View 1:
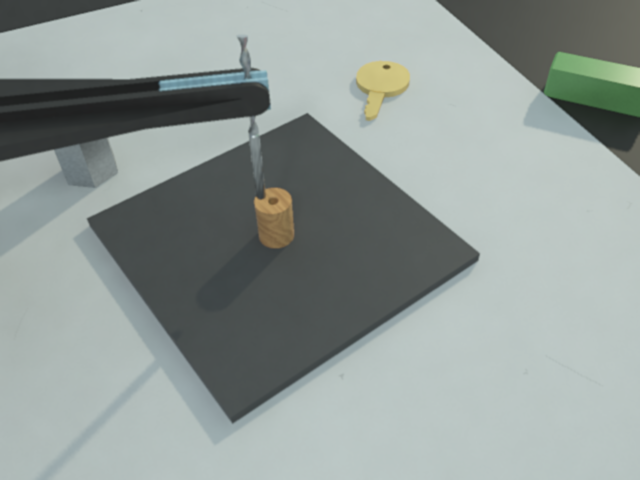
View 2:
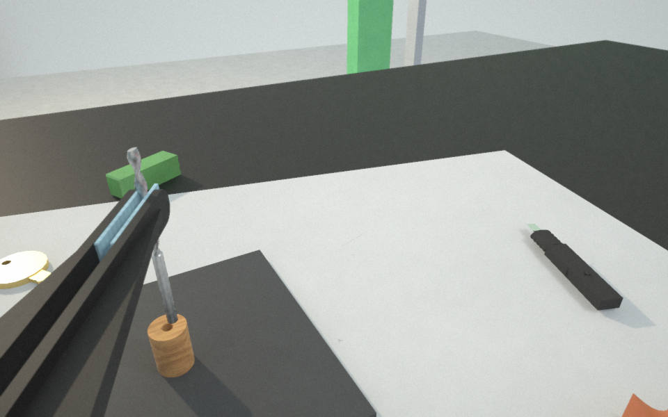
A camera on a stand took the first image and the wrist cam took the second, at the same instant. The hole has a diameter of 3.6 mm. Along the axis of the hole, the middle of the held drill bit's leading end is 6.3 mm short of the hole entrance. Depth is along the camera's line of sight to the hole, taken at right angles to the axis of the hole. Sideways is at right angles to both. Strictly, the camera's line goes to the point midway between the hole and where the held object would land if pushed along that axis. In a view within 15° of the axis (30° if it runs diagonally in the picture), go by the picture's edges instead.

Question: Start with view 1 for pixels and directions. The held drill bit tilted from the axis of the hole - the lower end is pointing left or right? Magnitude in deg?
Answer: 0 degrees
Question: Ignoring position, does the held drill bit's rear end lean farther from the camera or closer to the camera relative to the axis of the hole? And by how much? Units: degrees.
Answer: 0 degrees
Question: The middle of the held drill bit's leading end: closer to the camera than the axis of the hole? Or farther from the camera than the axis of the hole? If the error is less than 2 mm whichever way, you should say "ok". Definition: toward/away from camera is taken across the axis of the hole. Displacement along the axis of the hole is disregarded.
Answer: Closer
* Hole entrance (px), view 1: (272, 200)
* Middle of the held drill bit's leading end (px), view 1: (261, 197)
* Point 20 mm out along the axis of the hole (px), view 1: (268, 156)
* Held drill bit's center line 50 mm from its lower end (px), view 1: (245, 67)
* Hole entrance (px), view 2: (167, 326)
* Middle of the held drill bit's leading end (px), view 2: (172, 320)
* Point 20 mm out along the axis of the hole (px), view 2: (155, 280)
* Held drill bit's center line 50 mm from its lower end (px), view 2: (140, 183)
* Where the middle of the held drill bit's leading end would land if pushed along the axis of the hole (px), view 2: (176, 335)
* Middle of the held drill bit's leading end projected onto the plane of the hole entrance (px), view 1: (262, 210)
